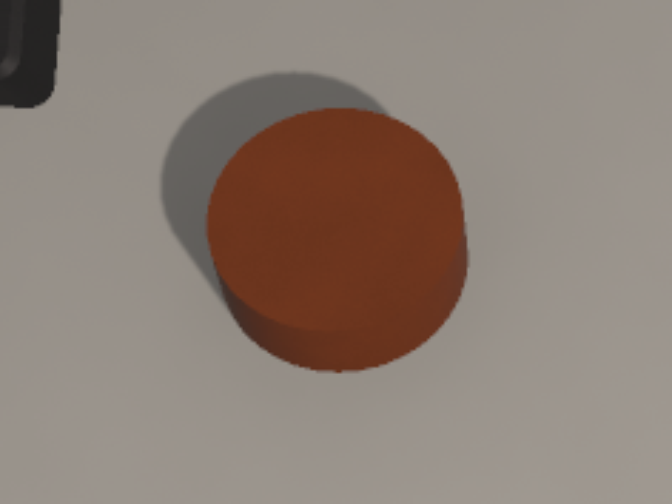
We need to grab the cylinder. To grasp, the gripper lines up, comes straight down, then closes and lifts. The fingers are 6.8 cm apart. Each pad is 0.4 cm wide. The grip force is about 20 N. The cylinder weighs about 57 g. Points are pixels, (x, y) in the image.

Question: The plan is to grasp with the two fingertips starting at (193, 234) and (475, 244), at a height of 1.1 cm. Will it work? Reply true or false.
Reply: true
